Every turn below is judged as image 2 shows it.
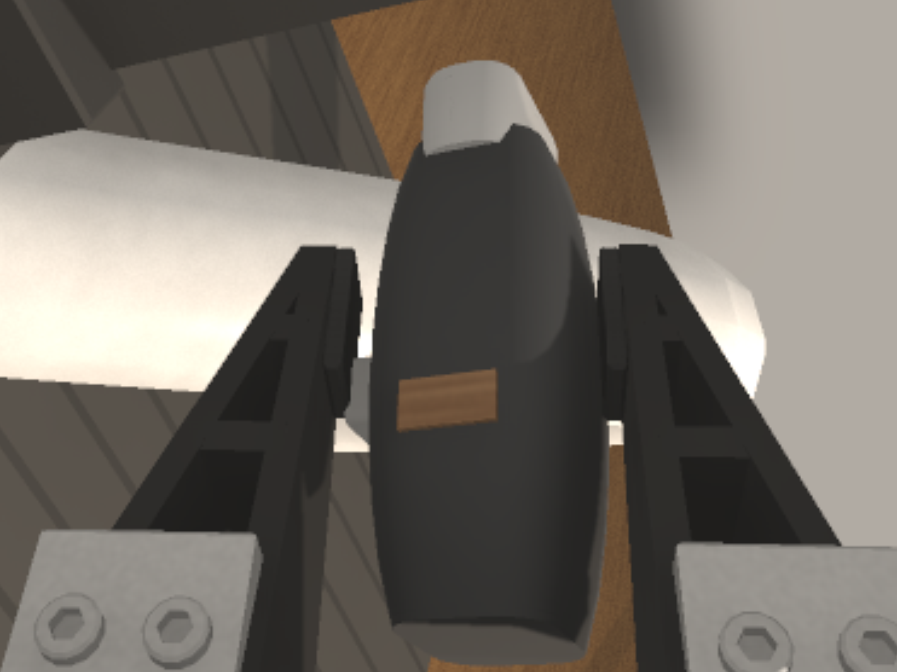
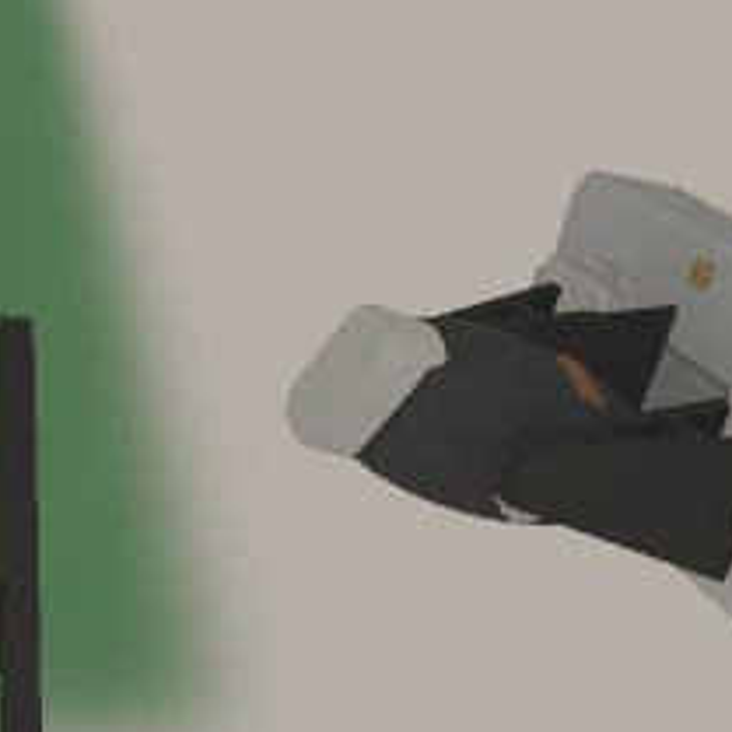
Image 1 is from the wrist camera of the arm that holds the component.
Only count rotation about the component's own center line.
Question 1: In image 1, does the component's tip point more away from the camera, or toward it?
Away
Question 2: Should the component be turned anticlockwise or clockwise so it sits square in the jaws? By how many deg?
Anticlockwise, 17.2 degrees
